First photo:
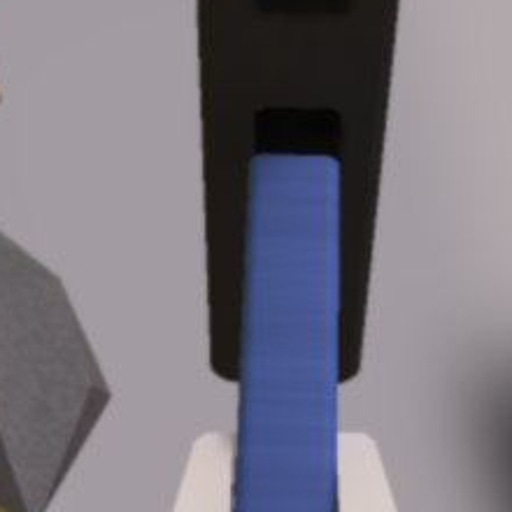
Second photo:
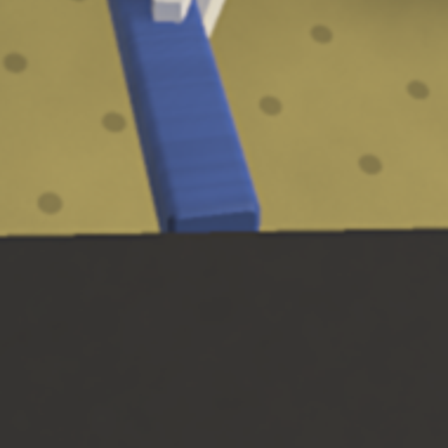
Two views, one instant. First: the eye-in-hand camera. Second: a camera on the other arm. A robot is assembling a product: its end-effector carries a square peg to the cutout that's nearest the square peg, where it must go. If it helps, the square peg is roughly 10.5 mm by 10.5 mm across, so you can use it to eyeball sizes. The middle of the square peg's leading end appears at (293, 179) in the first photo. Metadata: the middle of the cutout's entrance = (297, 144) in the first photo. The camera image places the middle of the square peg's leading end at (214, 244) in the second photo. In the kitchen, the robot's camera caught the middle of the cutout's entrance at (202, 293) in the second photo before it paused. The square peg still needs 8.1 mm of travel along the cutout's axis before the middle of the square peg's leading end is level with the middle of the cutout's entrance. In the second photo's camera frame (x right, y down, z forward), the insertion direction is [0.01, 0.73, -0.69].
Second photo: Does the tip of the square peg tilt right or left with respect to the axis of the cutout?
Right

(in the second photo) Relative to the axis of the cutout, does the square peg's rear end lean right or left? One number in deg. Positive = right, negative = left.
-7.6

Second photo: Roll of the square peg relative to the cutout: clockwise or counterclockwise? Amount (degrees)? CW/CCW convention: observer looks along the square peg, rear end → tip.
0.5° clockwise

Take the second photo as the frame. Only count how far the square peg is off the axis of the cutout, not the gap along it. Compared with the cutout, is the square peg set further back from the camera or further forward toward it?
Further back

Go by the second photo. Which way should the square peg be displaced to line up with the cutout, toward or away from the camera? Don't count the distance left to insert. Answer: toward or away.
toward

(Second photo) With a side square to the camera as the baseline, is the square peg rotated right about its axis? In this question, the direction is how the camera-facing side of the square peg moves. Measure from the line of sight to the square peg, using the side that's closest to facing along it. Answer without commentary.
Yes

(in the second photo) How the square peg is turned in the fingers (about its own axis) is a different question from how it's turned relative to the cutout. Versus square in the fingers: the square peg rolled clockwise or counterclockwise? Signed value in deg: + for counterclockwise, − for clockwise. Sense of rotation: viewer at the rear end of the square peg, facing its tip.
-1.7

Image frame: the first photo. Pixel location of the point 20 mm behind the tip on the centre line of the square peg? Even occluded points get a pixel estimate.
(289, 321)

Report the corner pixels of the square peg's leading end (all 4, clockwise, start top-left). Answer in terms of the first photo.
(255, 153), (333, 156), (328, 204), (254, 201)

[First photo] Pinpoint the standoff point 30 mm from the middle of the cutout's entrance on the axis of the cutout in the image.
(296, 331)

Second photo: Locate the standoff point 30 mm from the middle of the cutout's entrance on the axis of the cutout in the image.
(191, 114)

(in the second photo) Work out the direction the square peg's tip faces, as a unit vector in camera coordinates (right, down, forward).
[0.14, 0.71, -0.69]

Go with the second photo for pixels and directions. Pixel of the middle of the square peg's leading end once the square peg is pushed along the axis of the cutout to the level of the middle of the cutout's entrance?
(218, 296)

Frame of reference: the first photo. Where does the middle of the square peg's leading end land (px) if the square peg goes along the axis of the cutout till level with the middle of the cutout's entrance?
(293, 133)

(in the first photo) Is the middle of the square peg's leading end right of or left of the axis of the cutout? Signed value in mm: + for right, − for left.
-0.6

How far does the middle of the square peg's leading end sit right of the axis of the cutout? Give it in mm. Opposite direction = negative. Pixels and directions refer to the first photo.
-0.6

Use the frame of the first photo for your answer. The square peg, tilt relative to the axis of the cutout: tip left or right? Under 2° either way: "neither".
neither
